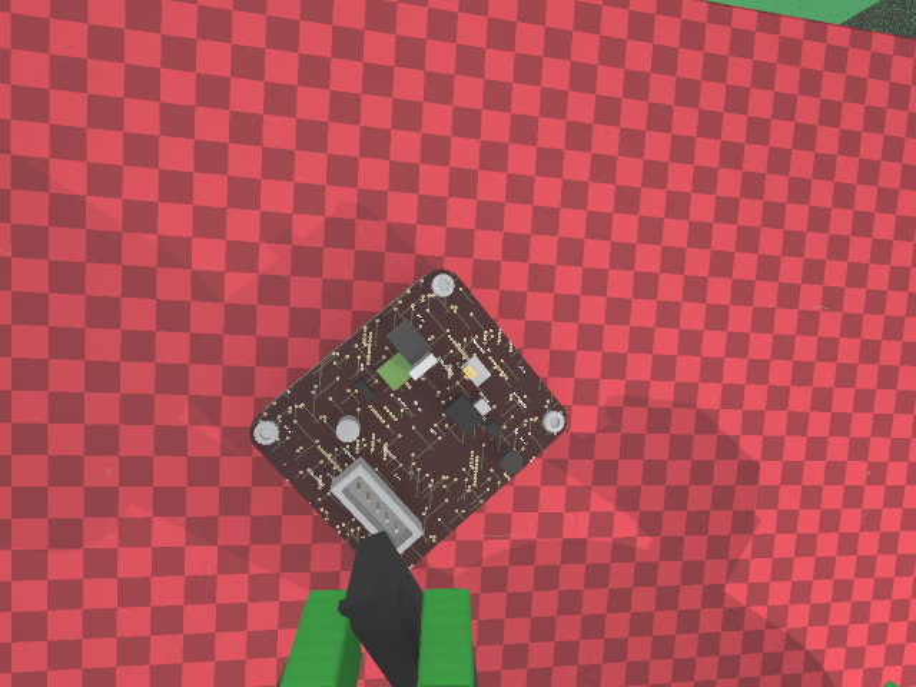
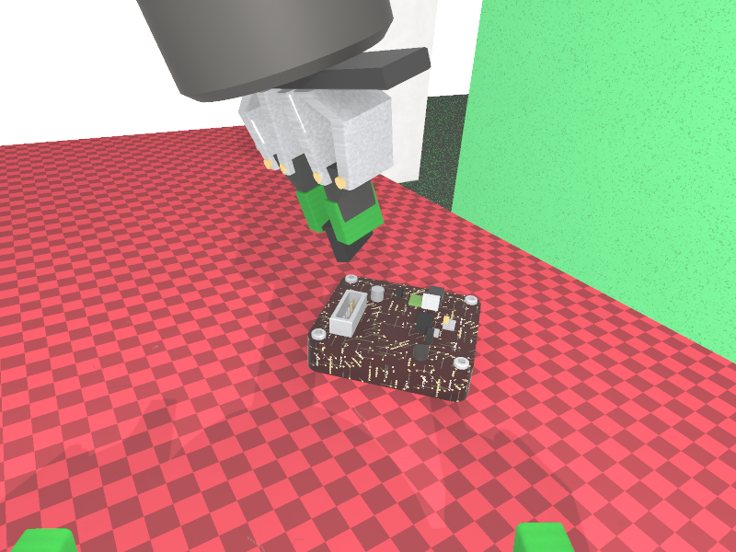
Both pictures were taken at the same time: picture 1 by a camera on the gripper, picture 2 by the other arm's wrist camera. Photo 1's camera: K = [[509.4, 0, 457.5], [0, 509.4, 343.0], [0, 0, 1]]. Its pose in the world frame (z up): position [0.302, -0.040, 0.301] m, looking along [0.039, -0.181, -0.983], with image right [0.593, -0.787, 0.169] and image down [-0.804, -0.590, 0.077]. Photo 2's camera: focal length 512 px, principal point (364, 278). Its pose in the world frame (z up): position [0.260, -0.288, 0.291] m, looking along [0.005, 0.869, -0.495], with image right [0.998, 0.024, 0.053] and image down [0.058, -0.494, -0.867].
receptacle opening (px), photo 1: (377, 513)
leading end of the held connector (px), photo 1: (395, 572)
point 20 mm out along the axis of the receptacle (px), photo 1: (378, 545)
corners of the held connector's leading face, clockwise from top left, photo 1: (357, 538), (385, 529), (430, 603), (404, 611)
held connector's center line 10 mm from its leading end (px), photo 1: (390, 609)
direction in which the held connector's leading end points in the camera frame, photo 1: [-0.01, -0.37, 0.93]
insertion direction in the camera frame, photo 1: [-0.17, -0.08, 0.98]
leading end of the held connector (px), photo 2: (355, 247)
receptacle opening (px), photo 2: (349, 304)
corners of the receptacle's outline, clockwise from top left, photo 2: (349, 291), (362, 294), (349, 319), (335, 316)
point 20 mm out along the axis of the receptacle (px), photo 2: (350, 269)
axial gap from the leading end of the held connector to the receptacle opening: 32.9 mm
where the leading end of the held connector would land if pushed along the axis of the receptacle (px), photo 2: (352, 308)
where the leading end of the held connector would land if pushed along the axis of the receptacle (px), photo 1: (389, 513)
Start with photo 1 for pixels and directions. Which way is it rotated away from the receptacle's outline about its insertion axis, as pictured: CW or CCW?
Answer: CW
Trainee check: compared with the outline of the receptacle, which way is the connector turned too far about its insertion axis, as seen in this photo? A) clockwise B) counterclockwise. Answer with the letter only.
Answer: A
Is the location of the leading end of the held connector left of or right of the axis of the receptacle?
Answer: right
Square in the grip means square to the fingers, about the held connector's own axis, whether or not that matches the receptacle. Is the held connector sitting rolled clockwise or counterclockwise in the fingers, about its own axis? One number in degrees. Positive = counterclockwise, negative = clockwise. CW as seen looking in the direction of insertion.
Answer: 23
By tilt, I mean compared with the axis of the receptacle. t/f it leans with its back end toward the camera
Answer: false
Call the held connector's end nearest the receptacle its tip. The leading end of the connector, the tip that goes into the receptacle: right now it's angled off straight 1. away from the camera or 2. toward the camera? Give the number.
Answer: 2
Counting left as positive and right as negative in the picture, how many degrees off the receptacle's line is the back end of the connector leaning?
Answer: 9°
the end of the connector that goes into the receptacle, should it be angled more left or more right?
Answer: left
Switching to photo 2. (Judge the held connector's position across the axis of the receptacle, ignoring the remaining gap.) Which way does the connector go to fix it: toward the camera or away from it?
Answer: Away from the camera, 3.0 mm.
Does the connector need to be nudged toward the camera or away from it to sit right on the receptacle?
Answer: Away from it
